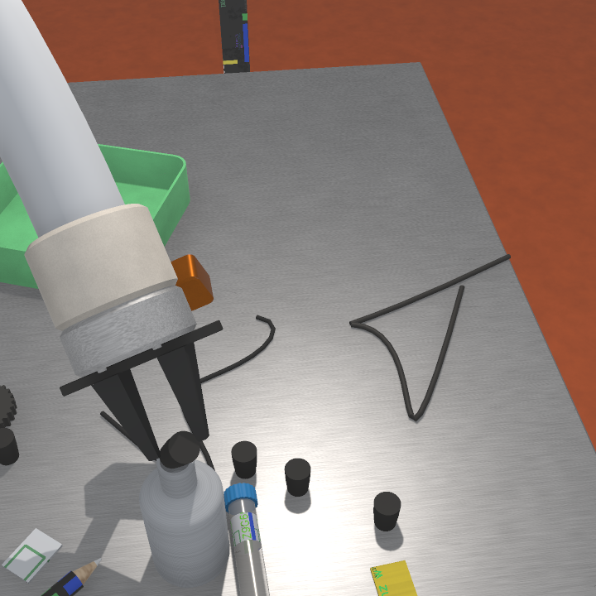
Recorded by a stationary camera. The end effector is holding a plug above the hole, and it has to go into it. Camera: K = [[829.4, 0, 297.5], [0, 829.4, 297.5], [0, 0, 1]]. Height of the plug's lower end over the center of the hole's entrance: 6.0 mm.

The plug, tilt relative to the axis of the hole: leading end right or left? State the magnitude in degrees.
Left, 19°
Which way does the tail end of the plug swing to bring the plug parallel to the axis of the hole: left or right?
Left
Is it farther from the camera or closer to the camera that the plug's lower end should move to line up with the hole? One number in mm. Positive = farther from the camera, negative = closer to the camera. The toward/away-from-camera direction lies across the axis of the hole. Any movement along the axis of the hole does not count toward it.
0.8
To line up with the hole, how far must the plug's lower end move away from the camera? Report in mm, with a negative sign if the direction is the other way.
0.8
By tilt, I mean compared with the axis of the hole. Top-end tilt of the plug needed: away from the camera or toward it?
The top end needs tilting 28° away from the camera.
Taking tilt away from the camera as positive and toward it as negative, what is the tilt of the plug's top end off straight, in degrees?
-28°
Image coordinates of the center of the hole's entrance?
(175, 460)
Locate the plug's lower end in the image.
(171, 455)
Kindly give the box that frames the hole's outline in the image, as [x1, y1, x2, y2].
[159, 447, 190, 472]
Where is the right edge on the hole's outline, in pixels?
(190, 456)
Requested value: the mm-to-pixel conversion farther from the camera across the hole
1.4
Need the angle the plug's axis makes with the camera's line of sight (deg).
21°
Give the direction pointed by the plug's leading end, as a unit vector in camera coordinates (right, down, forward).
[-0.43, 0.36, 0.83]
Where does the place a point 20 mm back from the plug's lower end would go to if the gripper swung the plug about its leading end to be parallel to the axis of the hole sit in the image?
(167, 434)
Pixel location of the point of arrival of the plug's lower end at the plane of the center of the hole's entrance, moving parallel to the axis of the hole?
(172, 461)
